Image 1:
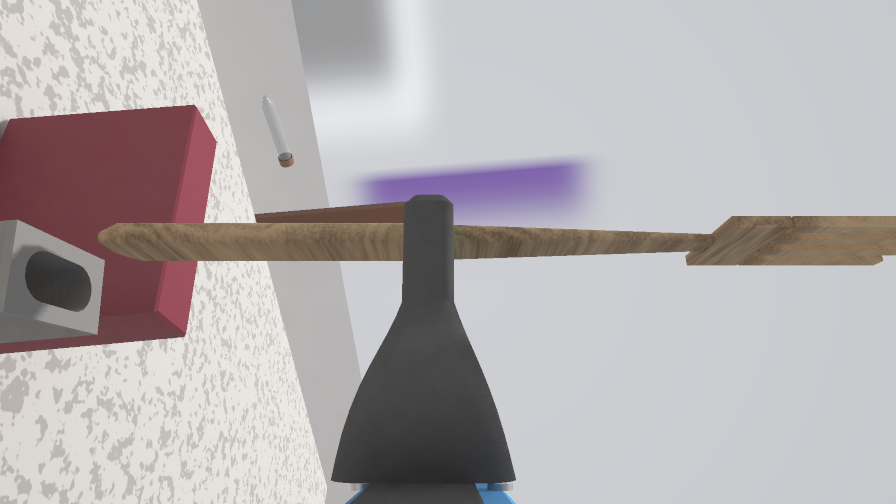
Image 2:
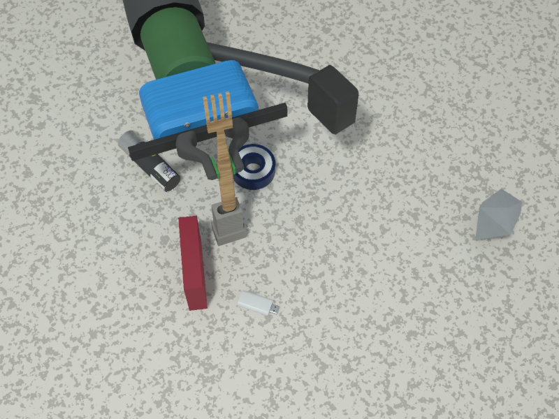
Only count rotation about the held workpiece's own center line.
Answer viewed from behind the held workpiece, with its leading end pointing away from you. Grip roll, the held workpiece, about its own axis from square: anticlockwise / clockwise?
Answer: clockwise

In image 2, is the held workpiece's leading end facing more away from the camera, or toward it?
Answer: away
